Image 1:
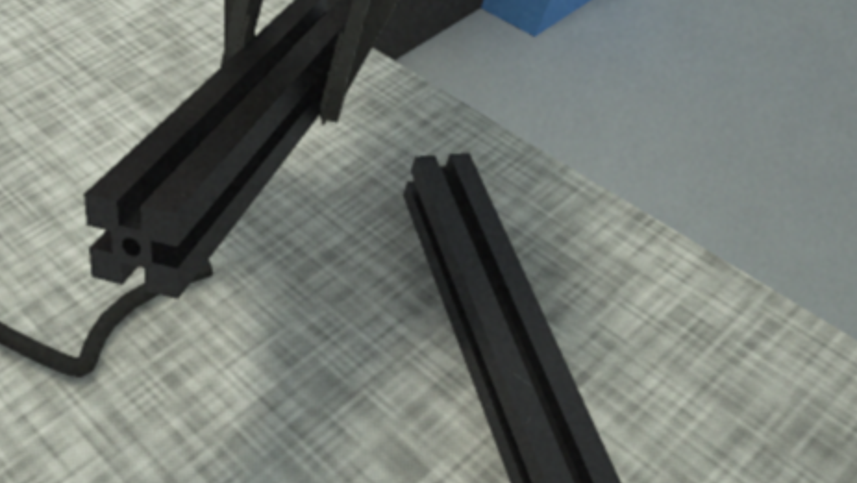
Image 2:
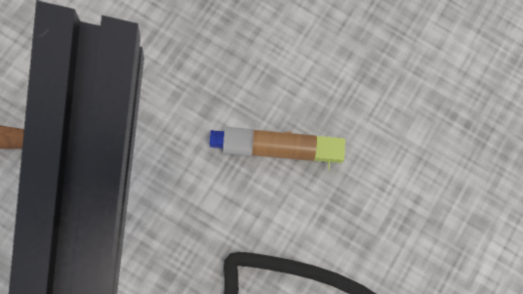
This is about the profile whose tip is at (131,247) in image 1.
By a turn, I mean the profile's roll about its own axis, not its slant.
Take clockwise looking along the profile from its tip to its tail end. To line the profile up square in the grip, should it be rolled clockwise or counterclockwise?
Clockwise
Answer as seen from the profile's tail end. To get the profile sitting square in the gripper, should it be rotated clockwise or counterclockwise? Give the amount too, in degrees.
Counterclockwise, 7 degrees
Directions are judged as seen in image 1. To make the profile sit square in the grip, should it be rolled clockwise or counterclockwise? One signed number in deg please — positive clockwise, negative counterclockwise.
7
